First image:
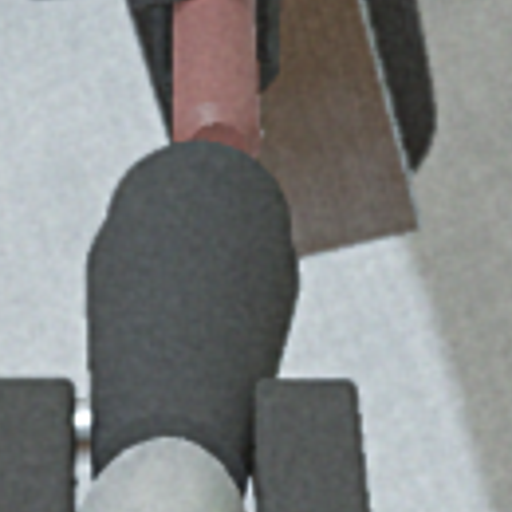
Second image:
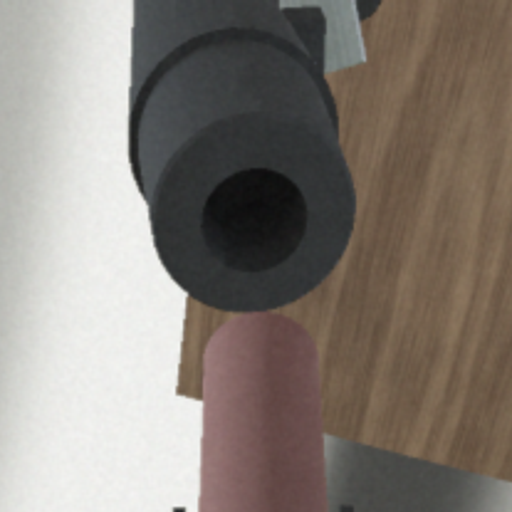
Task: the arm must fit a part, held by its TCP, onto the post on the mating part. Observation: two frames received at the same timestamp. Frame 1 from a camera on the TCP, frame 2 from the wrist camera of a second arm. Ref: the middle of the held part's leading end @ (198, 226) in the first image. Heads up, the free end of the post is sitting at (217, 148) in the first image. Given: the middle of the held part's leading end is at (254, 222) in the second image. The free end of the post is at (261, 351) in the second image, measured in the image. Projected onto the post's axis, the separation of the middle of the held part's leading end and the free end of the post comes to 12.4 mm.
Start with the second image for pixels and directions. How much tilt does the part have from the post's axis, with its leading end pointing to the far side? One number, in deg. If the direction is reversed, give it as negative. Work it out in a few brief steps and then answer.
Leading end at (254, 222)
30 mm back along its center line: (203, 29)
If it were straight, that would be at (253, 33)
The difference has a component of 5.4 px to the near side
At about 13.28 px/mm, that's 5.4 / 13.28 = 0.4 mm
Its rear end leans asin(0.4 / 30) = 1° that way, so its leading end points to the far side
=> 1
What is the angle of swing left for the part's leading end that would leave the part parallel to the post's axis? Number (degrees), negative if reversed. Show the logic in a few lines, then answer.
Leading end at (254, 222)
30 mm back along its center line: (203, 29)
If it were straight, that would be at (253, 33)
The difference has a component of 50.0 px left
At about 11.98 px/mm, that's 50.0 / 11.98 = 4.2 mm
Its rear end leans asin(4.2 / 30) = 8° that way, so its leading end points right
=> 8
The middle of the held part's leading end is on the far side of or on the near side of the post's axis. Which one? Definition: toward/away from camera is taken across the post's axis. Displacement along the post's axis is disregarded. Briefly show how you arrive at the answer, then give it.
The second image: leading end at (254, 222), post at (261, 351)
The first image: leading end at (198, 226), post at (217, 148)
Let g be the gap along the axis, d the offset away from the second image's camera, and s the offset to the right in the second image
s ≈ -0.4 mm
In the second image it looks 8.3 mm out along the axis: 0.56 g - 0.83 d = 8.3
In the first image it looks -1.6 mm across the axis (right is positive): 0.97 d + 0.23 s = -1.6
Solving: g = 12.5 mm, d = -1.6 mm
=> Near side
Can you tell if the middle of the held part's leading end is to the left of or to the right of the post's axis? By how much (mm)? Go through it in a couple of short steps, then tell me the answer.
Leading end at (254, 222), post at (261, 351)
Gap along the axis ≈ 12.4 mm
Pushed straight on, it lands at (254, 329)
Its miss has a component of 6.2 px left
Scale that way ≈ 16.24 px/mm
Offset = 6.2 / 16.24 = 0.4 mm
=> 0.4 mm left
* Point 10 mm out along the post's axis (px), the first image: (219, 209)
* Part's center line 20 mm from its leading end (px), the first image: (186, 335)
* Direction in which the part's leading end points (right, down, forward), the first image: [0.04, -0.32, 0.95]
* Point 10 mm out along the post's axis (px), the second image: (260, 263)
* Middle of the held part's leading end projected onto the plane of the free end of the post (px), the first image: (197, 148)
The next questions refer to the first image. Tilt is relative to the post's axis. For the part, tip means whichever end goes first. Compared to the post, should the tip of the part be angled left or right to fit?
Left.
